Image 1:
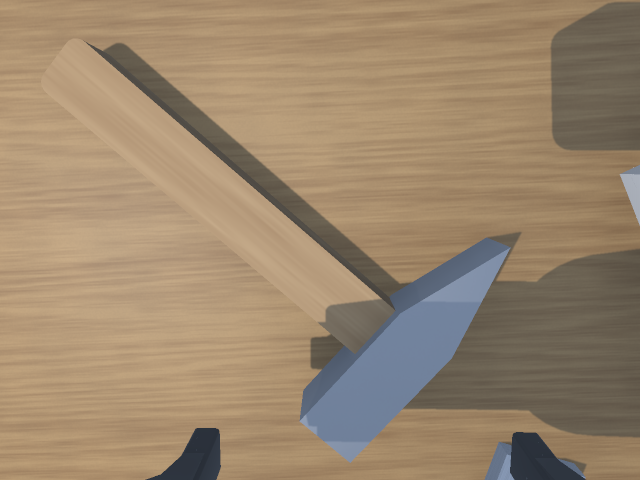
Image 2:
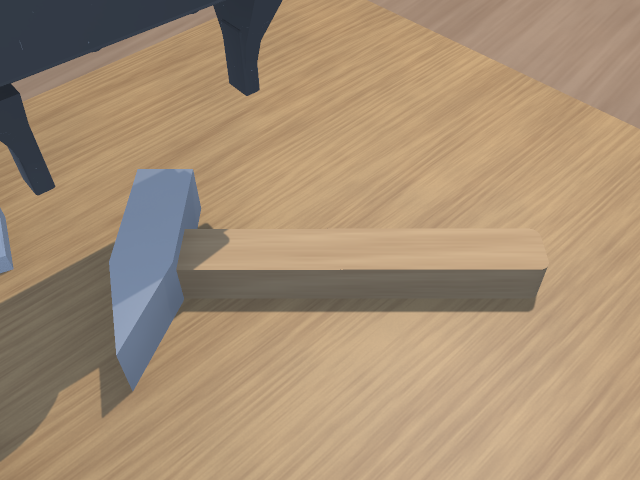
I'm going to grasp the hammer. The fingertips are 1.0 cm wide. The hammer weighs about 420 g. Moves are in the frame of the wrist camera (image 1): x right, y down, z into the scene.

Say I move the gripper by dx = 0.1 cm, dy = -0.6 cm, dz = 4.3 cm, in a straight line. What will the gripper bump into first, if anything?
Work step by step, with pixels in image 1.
Path of the gripper's tip: (364, 450) to (356, 381)
Height above the table: 6.5 cm to 2.2 cm
Nothing is in the way.
Answer: Nothing

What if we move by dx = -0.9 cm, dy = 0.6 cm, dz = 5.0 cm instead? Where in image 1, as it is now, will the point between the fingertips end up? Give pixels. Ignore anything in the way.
(327, 407)

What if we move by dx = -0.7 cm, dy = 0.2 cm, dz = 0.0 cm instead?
(340, 459)
